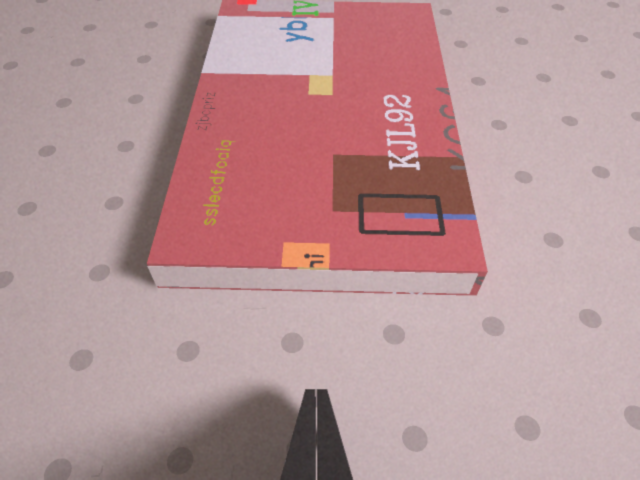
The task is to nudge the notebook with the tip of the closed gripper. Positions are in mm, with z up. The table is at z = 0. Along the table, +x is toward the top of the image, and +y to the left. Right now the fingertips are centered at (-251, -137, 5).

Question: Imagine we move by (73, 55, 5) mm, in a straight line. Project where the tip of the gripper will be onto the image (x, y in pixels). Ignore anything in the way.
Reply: (125, 154)

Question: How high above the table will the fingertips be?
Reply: 10 mm

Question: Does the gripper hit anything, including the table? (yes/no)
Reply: yes

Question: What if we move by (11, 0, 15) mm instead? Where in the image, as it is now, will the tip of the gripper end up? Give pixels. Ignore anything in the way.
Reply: (316, 330)
